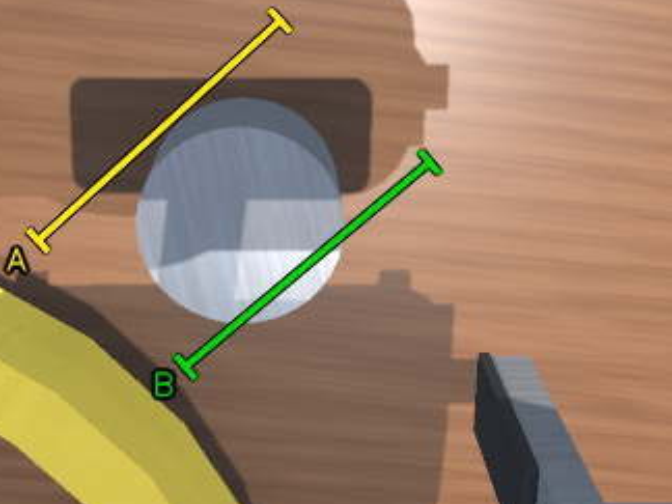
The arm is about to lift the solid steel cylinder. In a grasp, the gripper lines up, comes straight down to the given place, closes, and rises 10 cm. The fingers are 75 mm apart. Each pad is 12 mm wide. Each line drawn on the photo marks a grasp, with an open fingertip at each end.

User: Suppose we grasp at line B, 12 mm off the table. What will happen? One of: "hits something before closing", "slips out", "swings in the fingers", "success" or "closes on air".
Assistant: slips out
